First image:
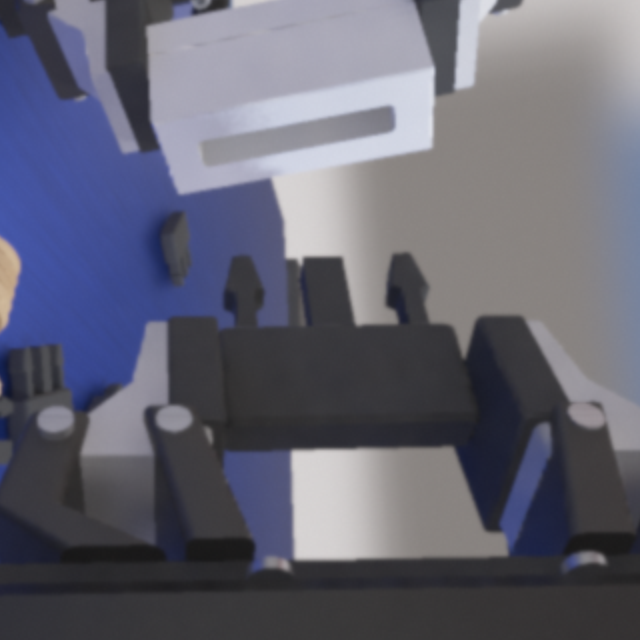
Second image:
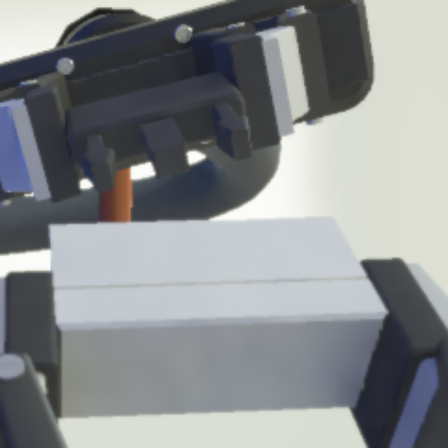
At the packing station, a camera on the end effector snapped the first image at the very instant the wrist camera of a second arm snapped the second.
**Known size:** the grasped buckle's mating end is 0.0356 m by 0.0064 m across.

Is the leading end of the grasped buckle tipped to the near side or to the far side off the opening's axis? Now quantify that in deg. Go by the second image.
8 deg to the near side
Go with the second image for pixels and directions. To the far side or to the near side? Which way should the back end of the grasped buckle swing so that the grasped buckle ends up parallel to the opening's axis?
near side
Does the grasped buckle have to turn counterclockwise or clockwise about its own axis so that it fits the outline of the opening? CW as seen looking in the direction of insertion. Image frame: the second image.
counterclockwise
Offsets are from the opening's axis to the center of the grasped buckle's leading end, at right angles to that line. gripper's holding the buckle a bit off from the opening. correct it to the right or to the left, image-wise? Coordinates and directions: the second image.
to the left
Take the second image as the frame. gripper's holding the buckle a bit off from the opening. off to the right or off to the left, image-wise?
to the right
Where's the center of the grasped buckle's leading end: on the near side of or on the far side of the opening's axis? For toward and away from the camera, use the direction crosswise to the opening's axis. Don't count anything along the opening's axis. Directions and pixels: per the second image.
near side
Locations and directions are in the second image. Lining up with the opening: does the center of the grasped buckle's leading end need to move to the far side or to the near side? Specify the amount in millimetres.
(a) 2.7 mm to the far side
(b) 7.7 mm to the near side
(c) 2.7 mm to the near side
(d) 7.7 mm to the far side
d
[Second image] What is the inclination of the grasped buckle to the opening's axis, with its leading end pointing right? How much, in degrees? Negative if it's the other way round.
3
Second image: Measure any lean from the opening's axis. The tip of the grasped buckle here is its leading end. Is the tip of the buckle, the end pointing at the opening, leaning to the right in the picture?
Yes
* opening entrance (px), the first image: [296, 137]
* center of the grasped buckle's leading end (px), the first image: [320, 266]
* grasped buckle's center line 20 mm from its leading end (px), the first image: [335, 355]
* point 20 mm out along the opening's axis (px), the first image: [310, 222]
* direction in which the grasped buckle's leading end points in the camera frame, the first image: [-0.03, -0.75, 0.66]
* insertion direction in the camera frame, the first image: [-0.06, -0.84, 0.54]
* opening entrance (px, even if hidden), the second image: [186, 266]
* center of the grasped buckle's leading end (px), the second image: [171, 161]
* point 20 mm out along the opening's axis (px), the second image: [169, 206]
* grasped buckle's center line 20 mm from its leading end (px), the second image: [156, 128]
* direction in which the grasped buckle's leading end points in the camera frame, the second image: [0.04, 0.48, -0.88]
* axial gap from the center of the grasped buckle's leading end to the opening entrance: 23.9 mm
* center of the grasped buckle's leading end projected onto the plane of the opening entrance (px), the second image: [192, 229]
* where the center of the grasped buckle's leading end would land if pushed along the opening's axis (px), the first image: [303, 165]
